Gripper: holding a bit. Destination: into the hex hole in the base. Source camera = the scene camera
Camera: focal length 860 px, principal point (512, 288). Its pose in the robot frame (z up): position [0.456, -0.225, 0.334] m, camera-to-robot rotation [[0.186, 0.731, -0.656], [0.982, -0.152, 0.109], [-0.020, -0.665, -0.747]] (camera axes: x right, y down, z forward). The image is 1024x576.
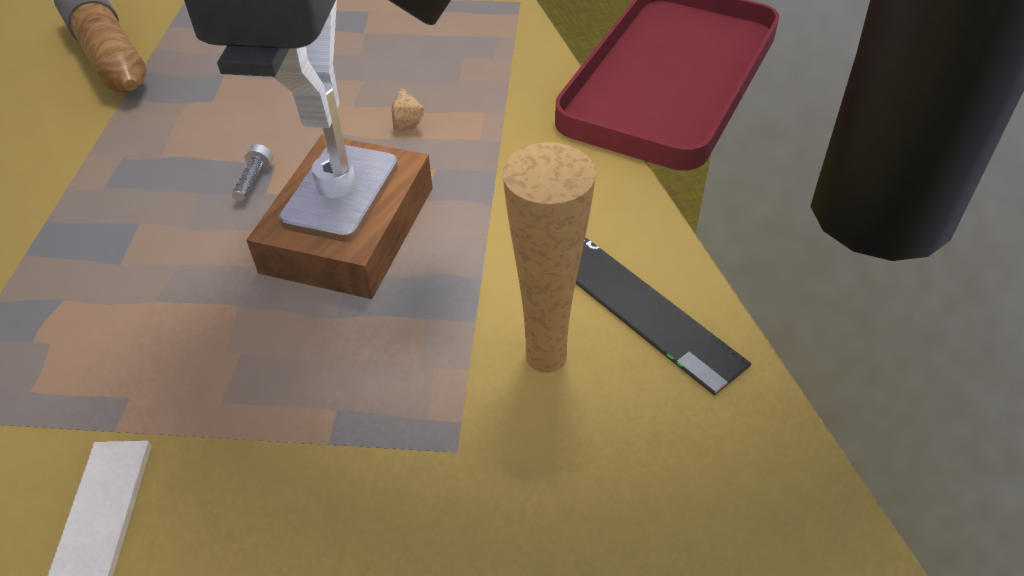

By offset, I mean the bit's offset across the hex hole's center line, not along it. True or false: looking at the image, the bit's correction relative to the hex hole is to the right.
False

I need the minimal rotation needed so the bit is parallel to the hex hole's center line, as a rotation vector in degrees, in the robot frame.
[1, -7, 0]

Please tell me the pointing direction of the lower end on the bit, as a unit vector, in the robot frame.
[-0.12, -0.01, -0.99]

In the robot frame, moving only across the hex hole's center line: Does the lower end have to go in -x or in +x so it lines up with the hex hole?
-x

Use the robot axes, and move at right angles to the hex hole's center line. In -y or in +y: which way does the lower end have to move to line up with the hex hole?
-y

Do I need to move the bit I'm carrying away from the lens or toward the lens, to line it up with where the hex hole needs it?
I need to move it away from the lens.

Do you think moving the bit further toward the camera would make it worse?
Yes

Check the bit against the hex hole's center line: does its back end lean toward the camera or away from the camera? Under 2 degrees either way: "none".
Toward

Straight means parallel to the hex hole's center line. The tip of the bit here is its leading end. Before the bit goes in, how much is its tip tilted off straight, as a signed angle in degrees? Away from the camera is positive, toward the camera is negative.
+6.8°
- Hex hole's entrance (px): (331, 165)
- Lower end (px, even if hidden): (340, 168)
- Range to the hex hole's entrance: 46.0 cm
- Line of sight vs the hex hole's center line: 51.1 degrees
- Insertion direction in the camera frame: [0.02, 0.66, 0.75]

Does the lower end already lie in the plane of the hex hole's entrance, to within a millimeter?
Yes
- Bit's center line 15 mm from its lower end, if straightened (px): (335, 145)
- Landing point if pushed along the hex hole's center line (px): (340, 169)
